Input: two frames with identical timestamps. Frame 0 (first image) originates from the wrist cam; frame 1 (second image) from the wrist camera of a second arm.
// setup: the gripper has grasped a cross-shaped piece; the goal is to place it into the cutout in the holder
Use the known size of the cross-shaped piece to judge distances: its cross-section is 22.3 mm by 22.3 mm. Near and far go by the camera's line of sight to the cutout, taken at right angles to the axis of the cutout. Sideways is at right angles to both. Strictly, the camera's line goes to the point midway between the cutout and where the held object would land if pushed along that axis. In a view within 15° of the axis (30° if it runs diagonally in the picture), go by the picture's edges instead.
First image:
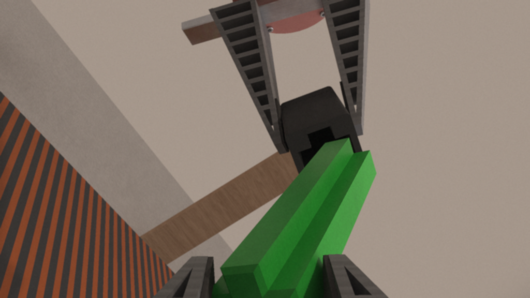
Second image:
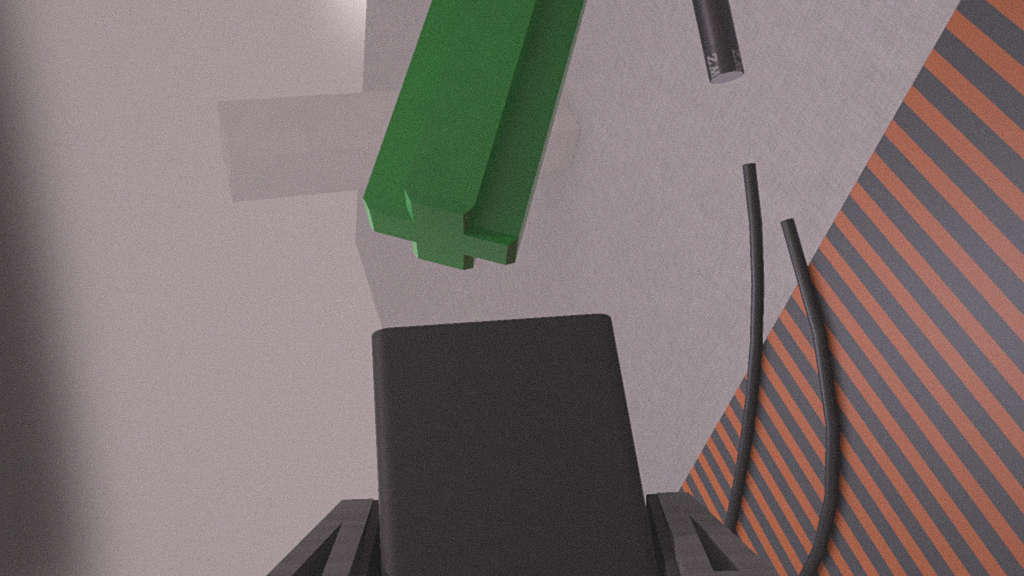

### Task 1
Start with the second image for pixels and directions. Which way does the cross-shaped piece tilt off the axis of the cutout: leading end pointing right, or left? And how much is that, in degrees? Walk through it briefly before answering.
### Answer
Leading end at (439, 238)
30 mm back along its center line: (492, 66)
If it were straight, that would be at (424, 77)
The difference has a component of 67.9 px right
At about 6.4 px/mm, that's 67.9 / 6.4 = 10.6 mm
Its back end leans asin(10.6 / 30) = 21° that way, so its leading end points left
=> left, 21 deg
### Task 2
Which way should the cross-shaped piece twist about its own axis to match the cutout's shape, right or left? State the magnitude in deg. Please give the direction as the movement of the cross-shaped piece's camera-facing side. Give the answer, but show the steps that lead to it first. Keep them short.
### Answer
Across its leading end, its midline runs from (372, 221) to (506, 255)
Matched to the cutout, that would run from (372, 220) to (506, 256)
So it's rolled about 1° left
=> right, 1 deg
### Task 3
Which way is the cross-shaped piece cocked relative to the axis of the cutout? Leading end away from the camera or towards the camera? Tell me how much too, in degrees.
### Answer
away, 7 deg
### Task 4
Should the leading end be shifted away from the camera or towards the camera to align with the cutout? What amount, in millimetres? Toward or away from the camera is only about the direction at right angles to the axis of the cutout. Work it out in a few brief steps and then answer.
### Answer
The second image: leading end at (439, 238), cutout at (487, 368)
The first image: leading end at (345, 166), cutout at (327, 154)
Let g be the gap along the axis, d the offset away from the second image's camera, and s the offset to the right in the second image
s ≈ -4.9 mm
In the second image it looks 19.2 mm out along the axis: 0.92 g - 0.39 d - 0.01 s = 19.2
In the first image it looks 6.9 mm out along the axis: 0.38 g + 0.92 d - 0.08 s = 6.9
Solving: g = 20.3 mm, d = -1.3 mm
=> away, 1.3 mm
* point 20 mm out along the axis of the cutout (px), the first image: (334, 172)
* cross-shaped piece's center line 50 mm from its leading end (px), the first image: (309, 223)
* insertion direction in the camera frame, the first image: [0.00, -0.35, 0.94]
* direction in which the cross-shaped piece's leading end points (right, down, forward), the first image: [0.37, -0.31, 0.87]
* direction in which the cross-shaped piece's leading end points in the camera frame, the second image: [-0.25, 0.91, -0.34]
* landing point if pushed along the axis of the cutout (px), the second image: (450, 368)
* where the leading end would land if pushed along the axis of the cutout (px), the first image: (337, 148)
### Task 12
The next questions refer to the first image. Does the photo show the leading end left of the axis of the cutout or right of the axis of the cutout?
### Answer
right
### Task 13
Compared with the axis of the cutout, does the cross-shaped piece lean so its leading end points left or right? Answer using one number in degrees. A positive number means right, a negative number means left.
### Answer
20
